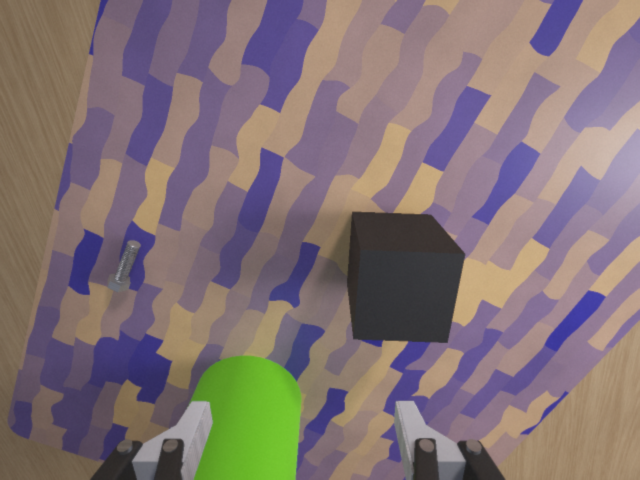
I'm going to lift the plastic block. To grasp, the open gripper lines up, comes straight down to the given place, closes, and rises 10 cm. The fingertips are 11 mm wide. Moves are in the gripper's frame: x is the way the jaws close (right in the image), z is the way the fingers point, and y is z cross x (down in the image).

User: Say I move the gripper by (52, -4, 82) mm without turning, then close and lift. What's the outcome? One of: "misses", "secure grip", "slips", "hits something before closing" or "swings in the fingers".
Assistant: secure grip
